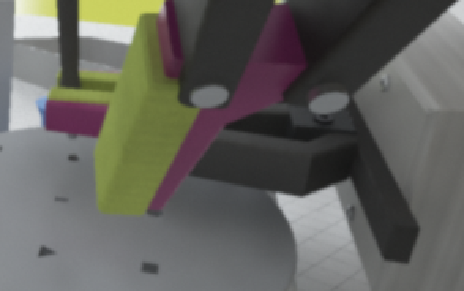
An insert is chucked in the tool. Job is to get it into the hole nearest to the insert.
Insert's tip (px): [72, 137]
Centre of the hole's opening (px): [74, 157]
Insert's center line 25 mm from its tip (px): [70, 74]
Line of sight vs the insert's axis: 63°
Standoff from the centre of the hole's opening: 10 mm
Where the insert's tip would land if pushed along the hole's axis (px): [71, 161]
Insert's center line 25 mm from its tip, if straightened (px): [75, 74]
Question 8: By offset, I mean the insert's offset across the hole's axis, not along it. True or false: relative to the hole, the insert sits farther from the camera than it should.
False
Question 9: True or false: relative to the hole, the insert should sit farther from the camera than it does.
True
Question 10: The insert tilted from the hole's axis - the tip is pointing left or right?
Right
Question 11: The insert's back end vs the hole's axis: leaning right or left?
Left
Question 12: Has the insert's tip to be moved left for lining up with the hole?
No
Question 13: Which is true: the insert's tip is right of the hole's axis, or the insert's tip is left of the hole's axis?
Left
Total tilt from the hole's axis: 4°
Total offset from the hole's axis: 3 mm
